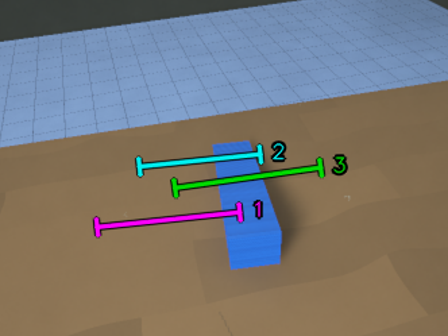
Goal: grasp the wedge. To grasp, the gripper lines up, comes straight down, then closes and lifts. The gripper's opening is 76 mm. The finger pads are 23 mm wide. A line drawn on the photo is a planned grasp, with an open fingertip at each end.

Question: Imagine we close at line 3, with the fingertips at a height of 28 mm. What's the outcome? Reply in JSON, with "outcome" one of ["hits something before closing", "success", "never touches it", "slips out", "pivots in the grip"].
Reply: {"outcome": "never touches it"}
